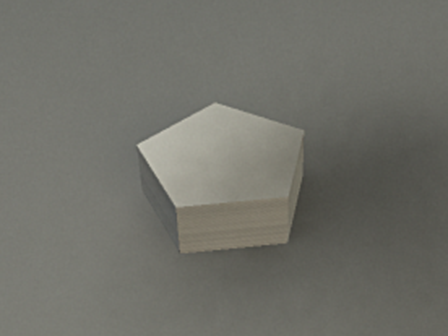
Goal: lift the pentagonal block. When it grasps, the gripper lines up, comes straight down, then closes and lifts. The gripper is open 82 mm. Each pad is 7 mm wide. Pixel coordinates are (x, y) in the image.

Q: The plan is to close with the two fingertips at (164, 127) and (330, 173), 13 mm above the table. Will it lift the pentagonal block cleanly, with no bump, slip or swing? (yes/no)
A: yes
